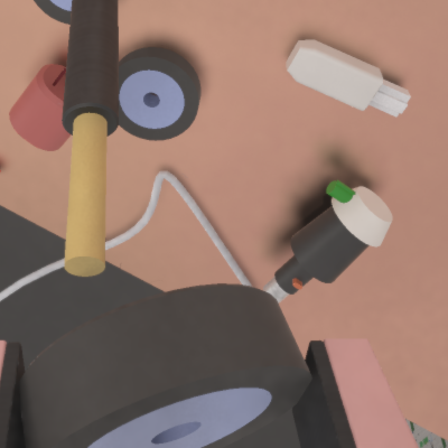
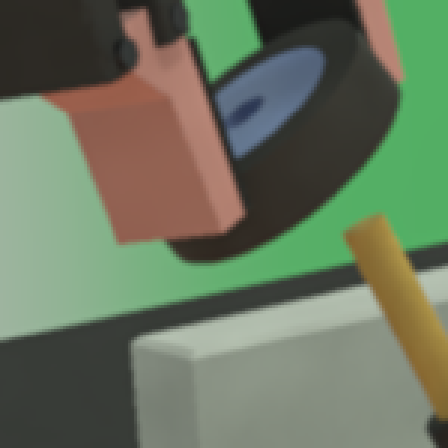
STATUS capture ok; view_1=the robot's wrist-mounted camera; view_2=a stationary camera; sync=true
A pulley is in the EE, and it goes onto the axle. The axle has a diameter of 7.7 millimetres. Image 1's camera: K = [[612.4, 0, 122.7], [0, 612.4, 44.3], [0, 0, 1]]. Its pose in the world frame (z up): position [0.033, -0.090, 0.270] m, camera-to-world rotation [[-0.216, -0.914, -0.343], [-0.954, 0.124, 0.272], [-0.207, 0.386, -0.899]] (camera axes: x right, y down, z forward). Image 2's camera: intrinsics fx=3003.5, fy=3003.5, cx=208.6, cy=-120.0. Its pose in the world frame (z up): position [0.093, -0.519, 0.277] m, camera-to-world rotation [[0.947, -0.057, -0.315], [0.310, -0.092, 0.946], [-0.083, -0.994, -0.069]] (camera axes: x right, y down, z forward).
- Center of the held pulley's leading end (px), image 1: (152, 351)
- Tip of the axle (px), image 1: (84, 266)
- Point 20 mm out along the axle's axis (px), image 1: (80, 381)
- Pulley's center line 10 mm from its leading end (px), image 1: (171, 415)
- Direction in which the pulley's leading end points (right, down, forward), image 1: [-0.27, -0.67, 0.69]
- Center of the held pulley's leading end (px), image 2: (288, 170)
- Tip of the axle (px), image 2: (363, 224)
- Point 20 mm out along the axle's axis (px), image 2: (307, 118)
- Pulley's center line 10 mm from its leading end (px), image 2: (252, 124)
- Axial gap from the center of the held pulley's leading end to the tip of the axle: 15.4 mm
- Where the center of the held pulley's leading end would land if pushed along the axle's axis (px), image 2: (332, 254)
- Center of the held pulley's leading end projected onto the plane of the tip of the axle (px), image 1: (148, 265)
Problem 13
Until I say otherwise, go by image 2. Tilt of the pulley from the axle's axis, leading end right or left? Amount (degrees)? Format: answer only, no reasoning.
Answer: Right, 10°
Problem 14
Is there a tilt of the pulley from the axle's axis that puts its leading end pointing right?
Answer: Yes
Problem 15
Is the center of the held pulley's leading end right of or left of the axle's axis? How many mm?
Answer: Left, 6.7 mm
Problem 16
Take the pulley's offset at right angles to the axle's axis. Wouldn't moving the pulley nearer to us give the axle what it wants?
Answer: No
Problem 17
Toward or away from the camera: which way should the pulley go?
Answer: Away from the camera
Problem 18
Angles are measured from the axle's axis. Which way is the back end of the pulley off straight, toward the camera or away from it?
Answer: Toward the camera, by 11°.
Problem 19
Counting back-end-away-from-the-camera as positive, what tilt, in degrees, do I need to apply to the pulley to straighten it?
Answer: 11 degrees
